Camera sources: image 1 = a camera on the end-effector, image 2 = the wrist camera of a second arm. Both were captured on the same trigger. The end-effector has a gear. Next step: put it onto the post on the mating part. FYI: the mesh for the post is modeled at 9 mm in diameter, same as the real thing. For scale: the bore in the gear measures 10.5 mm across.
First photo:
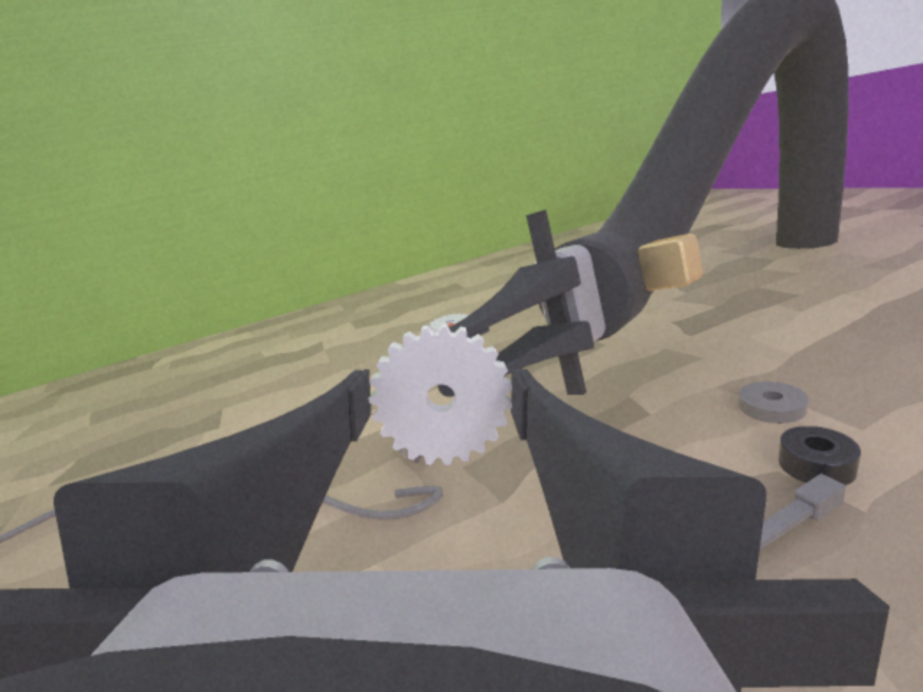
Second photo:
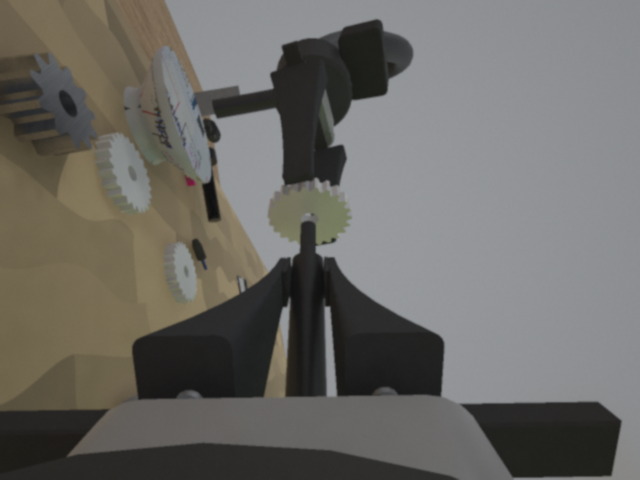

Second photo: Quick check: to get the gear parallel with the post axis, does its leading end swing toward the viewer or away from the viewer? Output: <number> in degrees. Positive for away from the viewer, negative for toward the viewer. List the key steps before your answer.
Leading end at (309, 219)
10 mm back along its center line: (309, 207)
If it were straight, that would be at (309, 207)
The difference has a component of 0.1 px toward the viewer
At about 1.16 px/mm, that's 0.1 / 1.16 = 0.1 mm
Its tail end leans asin(0.1 / 10) = 1° that way, so its leading end points away from the viewer
=> -1
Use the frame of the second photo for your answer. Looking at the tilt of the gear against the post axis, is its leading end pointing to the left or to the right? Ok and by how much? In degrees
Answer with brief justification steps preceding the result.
Leading end at (309, 219)
10 mm back along its center line: (309, 207)
If it were straight, that would be at (309, 207)
The difference has a component of 0.0 px to the left
At about 1.61 px/mm, that's 0.0 / 1.61 = 0.0 mm
Its tail end leans asin(0.0 / 10) = 0° that way
=> 0°
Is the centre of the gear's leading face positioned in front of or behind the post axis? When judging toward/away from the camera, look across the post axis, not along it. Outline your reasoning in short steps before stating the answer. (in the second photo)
The second photo: leading end at (309, 219), post at (308, 224)
The first photo: leading end at (441, 391), post at (449, 387)
Let g be the gap along the axis, d the offset away from the second photo's camera, and s the offset to the right in the second photo
s ≈ 0.9 mm
In the second photo it looks 2.9 mm out along the axis: 0.73 g - 0.68 d = 2.9
In the first photo it looks -2.8 mm across the axis (right is positive): -0.94 d - 0.33 s = -2.8
Solving: g = 6.5 mm, d = 2.7 mm
=> behind
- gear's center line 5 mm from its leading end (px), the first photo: (441, 395)
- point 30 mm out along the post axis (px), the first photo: (448, 413)
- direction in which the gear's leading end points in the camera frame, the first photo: [-0.02, -0.19, 0.98]
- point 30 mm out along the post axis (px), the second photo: (308, 189)
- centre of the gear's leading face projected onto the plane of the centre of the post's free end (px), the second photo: (309, 227)
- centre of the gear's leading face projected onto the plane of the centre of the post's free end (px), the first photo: (441, 387)
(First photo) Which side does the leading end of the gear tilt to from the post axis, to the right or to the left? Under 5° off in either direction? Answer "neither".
neither
